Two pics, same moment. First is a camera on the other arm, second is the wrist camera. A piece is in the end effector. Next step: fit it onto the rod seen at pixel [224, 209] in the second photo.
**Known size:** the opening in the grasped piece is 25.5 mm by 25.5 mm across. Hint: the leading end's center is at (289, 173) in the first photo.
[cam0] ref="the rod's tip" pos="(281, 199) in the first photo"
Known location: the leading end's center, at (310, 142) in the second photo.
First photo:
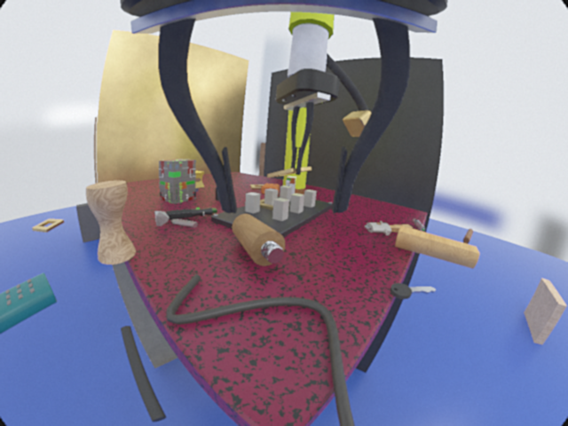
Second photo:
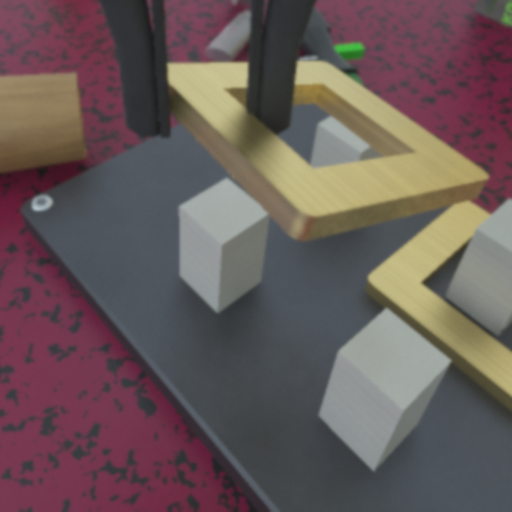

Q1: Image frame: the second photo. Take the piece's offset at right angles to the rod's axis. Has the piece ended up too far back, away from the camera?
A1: No

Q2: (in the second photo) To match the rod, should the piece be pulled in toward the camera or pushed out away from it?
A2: Pushed out

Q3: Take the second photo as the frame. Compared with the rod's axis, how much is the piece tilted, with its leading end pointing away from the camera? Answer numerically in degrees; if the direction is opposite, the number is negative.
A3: -12.9

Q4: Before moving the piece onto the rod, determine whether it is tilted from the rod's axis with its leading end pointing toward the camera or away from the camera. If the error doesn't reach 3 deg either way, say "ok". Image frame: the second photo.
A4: toward

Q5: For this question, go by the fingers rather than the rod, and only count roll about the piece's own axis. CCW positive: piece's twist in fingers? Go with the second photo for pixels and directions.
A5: +32.8°

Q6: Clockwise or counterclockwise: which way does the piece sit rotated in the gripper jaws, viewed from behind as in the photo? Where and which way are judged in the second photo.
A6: Counterclockwise

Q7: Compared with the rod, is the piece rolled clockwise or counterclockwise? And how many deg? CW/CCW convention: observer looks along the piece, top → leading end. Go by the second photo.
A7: clockwise, 9.3 deg

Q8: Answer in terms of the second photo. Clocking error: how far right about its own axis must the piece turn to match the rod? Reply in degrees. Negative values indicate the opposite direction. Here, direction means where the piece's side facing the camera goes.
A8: 9.3

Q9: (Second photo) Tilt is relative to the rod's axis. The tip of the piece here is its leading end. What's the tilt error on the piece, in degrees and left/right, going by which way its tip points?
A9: 11.5° left

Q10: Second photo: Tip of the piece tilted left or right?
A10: Left
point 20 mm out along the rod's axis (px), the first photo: (282, 184)
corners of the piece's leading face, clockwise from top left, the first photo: (267, 177), (292, 172), (312, 170), (287, 175)
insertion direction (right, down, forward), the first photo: [-0.08, 0.96, 0.28]
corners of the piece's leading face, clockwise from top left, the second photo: (144, 87), (318, 79), (481, 198), (296, 245)
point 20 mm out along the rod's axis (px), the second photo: (228, 145)
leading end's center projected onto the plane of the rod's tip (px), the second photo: (289, 258)
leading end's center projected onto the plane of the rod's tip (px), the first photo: (287, 197)
